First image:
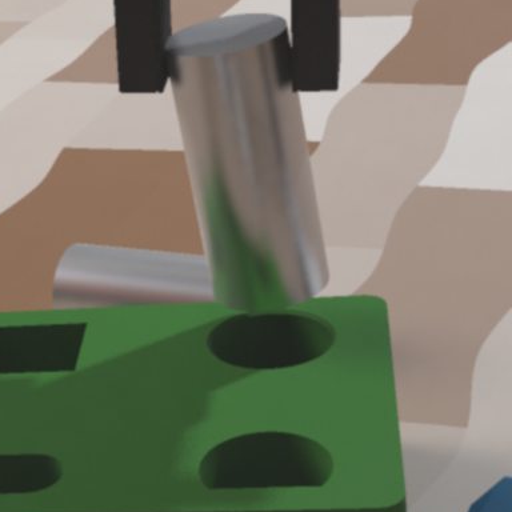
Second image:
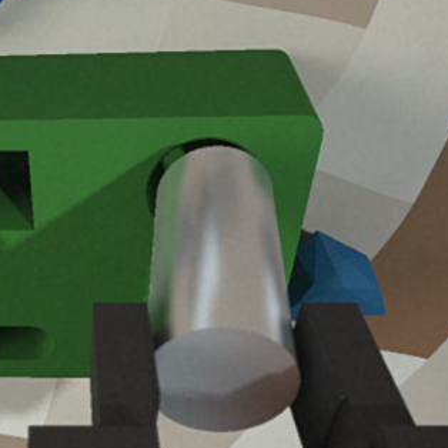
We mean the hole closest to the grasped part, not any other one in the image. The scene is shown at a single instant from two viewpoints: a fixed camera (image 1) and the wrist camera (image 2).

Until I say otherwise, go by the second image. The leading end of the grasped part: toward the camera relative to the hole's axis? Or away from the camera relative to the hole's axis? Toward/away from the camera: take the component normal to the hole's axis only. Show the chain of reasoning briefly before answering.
The second image: tip at [213, 197], hole at [203, 190]
The first image: tip at [270, 283], hole at [270, 338]
Let g be the gap along the axis, d the offset away from the second image's camera, and s the offset to the right in the second image
s ≈ 2.1 mm
In the second image it looks 2.4 mm out along the axis: 0.53 g + 0.85 d - 0.01 s = 2.4
In the first image it looks 13.1 mm out along the axis: 0.88 g - 0.46 d + 0.1 s = 13.1
Solving: g = 12.2 mm, d = -4.7 mm
Answer: toward
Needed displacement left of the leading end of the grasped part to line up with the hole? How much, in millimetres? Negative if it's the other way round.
2.1
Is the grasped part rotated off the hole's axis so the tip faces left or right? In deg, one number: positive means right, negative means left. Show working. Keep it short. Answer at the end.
Tip at [213, 197]
50 mm back along its center line: [218, 332]
If it were straight, that would be at [241, 332]
The difference has a component of 22.8 px left
At about 5.12 px/mm, that's 22.8 / 5.12 = 4.5 mm
Its back end leans asin(4.5 / 50) = 5° that way, so its tip points right
Answer: 5
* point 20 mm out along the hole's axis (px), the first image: [264, 263]
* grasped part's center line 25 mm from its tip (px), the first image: [253, 190]
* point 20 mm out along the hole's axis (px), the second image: [211, 232]
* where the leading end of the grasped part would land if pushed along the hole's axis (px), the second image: [208, 173]
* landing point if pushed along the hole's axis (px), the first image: [274, 328]
